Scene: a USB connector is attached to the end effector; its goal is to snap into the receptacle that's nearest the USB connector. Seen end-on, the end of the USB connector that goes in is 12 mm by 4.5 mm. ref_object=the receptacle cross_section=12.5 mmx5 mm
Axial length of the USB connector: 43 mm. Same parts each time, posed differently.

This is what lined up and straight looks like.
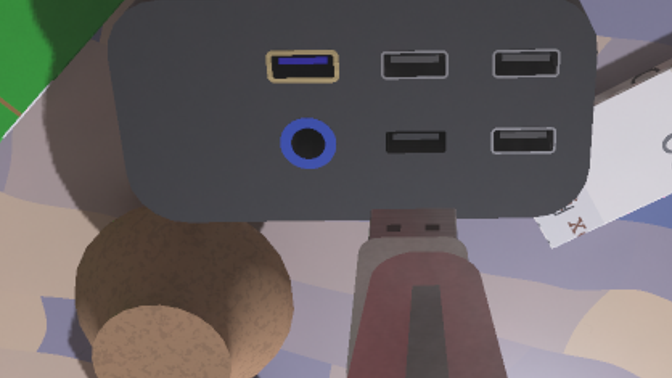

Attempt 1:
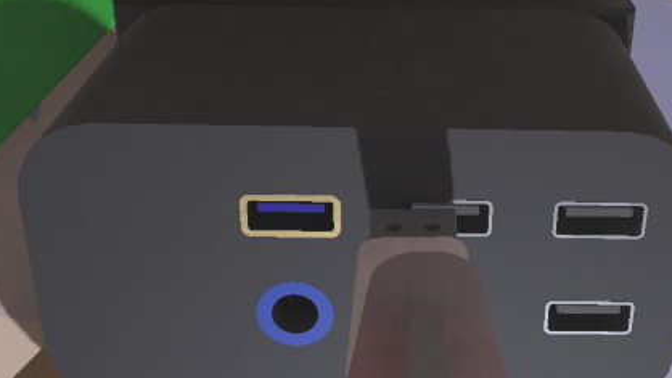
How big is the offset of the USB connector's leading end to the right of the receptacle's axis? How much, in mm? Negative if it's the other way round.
-4.6

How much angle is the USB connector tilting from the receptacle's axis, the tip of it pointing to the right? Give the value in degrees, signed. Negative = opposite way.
0

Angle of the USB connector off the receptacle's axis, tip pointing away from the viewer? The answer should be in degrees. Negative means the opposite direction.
0

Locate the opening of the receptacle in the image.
(445, 218)

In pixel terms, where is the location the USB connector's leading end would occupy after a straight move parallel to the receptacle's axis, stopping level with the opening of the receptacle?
(413, 216)

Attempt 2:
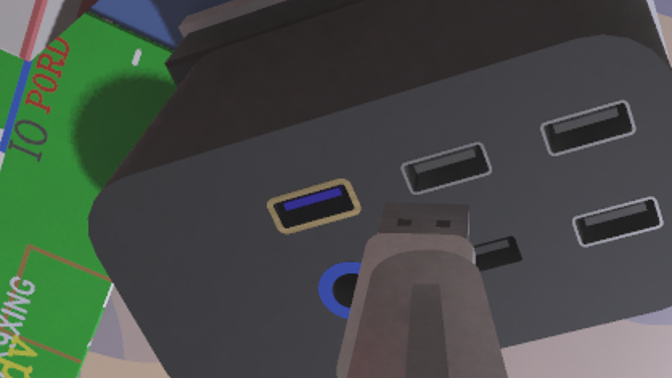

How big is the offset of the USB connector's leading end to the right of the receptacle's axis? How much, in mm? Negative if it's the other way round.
-1.9

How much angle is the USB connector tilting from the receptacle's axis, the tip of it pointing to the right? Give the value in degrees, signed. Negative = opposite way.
0

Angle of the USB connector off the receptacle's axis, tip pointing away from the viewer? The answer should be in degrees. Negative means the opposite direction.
0

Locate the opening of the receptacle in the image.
(446, 168)

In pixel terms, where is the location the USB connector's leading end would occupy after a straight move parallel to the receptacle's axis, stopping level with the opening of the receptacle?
(433, 172)

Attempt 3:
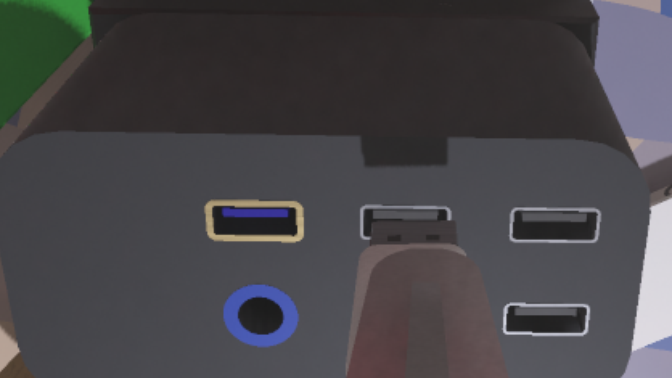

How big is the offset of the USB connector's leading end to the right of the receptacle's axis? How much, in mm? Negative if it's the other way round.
+1.3

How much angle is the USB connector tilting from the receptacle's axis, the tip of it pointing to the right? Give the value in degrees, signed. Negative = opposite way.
0

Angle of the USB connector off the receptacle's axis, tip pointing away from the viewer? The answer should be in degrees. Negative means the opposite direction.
+4

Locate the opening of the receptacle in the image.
(405, 223)

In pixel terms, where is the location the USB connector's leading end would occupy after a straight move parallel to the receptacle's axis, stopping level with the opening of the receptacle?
(414, 216)
